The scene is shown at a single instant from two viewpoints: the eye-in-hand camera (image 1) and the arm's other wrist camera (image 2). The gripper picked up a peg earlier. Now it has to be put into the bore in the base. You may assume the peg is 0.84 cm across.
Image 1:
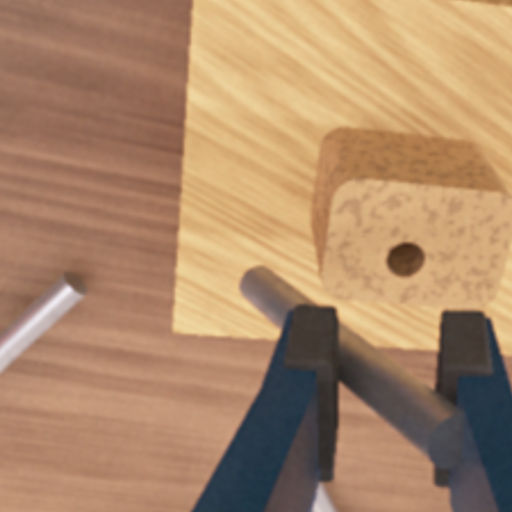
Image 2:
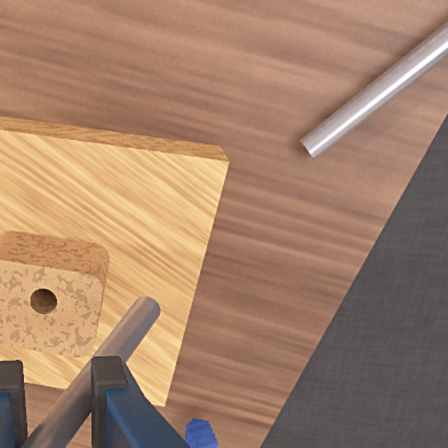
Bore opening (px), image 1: (405, 260)
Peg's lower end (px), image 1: (258, 284)
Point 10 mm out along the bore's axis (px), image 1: (413, 282)
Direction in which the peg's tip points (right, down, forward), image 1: [-0.45, -0.33, 0.83]
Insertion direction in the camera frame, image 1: [-0.11, -0.53, 0.84]
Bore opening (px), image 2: (43, 301)
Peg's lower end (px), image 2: (147, 308)
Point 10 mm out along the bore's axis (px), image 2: (38, 314)
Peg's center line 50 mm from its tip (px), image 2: (68, 413)
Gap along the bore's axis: 5.9 mm
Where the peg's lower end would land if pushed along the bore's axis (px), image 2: (147, 301)
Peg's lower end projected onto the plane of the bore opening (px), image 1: (257, 270)
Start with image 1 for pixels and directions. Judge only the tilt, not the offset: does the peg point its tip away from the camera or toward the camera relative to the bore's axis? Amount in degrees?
Away, 6 deg
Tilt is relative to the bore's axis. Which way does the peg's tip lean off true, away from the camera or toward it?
Away
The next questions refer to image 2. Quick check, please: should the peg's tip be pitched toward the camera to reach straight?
No
